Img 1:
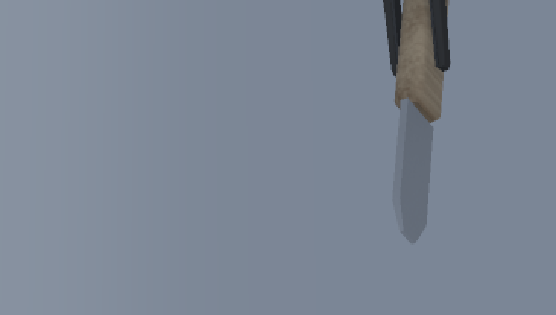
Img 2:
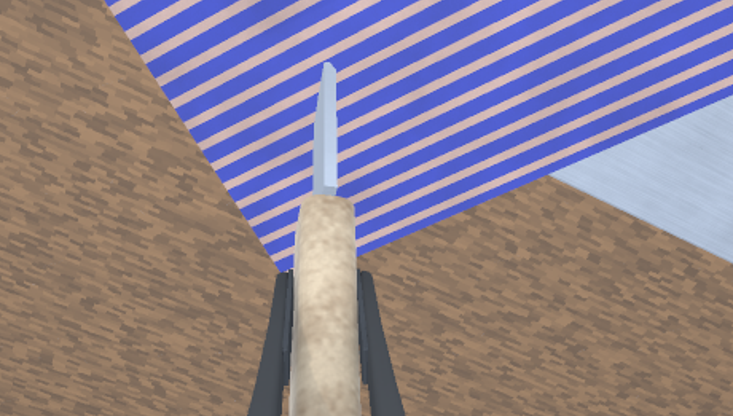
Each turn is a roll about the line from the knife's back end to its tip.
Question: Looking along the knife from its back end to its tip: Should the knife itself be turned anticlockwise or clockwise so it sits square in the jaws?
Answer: Anticlockwise
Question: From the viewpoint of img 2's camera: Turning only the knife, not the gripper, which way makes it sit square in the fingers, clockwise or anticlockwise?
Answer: Anticlockwise
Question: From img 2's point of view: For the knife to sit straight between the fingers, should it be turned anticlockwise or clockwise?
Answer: Anticlockwise
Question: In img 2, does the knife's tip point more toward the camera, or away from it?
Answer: Away
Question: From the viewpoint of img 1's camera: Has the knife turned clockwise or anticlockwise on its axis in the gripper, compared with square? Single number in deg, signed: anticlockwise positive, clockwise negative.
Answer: 9.4
